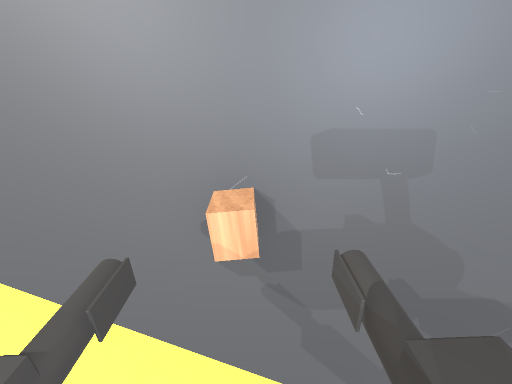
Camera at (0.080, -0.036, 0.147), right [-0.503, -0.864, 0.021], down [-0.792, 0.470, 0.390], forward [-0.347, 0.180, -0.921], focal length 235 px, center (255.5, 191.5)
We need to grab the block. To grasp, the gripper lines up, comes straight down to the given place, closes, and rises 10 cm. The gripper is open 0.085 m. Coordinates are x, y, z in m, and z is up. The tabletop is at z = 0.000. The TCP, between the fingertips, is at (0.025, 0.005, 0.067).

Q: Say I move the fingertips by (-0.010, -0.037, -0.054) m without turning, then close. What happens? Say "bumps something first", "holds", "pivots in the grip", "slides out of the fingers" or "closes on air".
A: bumps something first

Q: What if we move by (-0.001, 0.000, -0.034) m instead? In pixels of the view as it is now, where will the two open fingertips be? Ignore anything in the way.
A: (162, 230) and (314, 224)

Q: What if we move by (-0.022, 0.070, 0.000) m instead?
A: (56, 356) and (223, 349)
